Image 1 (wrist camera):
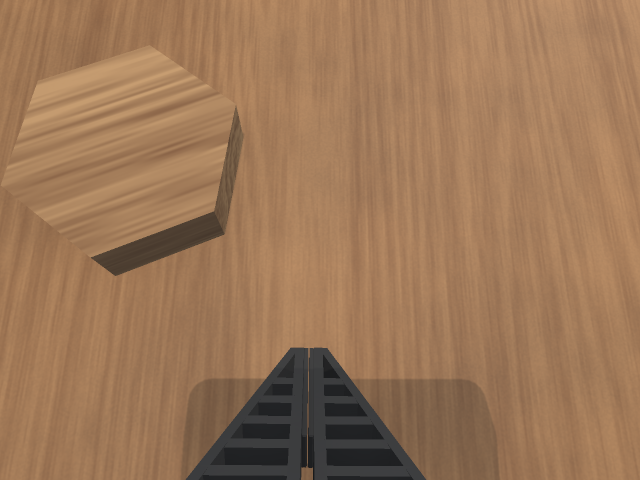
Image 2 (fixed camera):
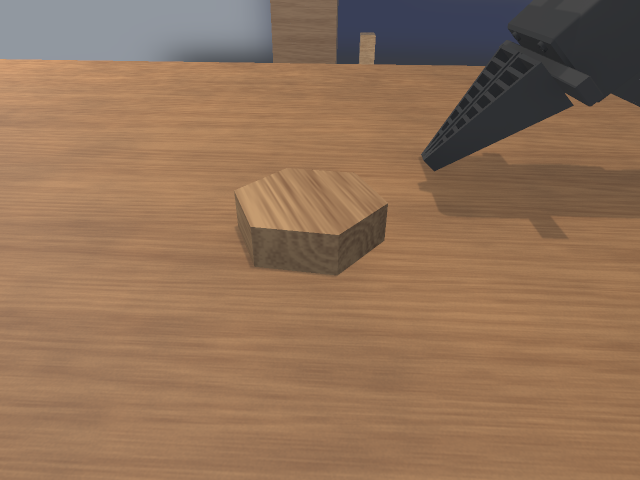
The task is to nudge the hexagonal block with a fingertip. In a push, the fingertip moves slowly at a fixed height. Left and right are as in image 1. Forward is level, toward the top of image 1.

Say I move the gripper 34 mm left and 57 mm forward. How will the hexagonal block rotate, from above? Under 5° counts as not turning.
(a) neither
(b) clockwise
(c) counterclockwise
c
